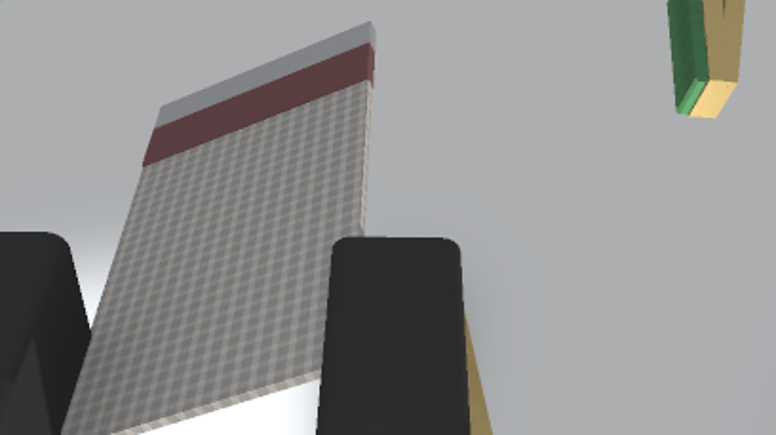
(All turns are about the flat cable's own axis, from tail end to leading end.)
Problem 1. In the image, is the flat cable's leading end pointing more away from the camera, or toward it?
away
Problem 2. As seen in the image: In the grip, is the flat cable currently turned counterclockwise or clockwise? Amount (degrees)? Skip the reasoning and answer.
24° counterclockwise
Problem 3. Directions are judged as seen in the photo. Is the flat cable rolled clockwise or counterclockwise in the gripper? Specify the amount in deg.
24° counterclockwise
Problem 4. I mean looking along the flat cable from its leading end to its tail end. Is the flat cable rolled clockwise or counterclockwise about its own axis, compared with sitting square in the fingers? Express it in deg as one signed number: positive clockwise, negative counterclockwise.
24
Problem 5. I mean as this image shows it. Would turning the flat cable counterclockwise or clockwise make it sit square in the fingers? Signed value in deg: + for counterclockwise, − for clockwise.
-24
